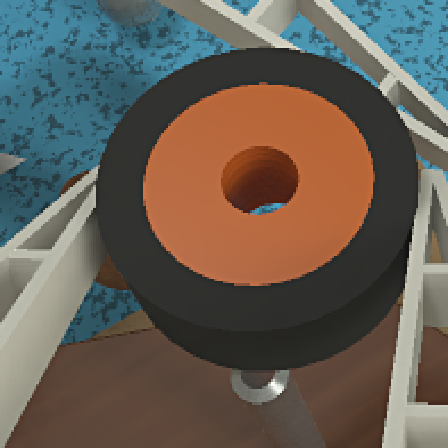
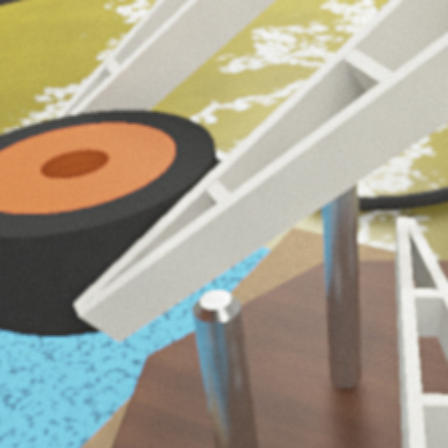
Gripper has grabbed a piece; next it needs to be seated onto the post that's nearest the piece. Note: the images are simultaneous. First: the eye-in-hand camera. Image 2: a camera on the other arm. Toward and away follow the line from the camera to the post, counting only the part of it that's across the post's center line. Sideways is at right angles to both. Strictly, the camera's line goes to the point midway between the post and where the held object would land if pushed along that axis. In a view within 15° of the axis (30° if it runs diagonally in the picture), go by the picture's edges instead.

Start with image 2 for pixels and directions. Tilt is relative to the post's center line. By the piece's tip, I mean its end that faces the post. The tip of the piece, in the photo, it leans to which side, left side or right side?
right
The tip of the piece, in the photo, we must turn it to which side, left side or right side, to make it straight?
left
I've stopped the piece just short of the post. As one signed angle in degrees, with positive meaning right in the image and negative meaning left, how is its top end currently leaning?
-2°
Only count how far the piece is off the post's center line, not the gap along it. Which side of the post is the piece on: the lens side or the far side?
the lens side
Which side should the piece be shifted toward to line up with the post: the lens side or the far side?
the far side
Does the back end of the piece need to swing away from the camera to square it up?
No
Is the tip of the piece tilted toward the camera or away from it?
toward
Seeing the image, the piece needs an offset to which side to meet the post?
The right
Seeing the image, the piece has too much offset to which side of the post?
The left
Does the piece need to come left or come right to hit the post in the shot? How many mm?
Right, 16.2 mm
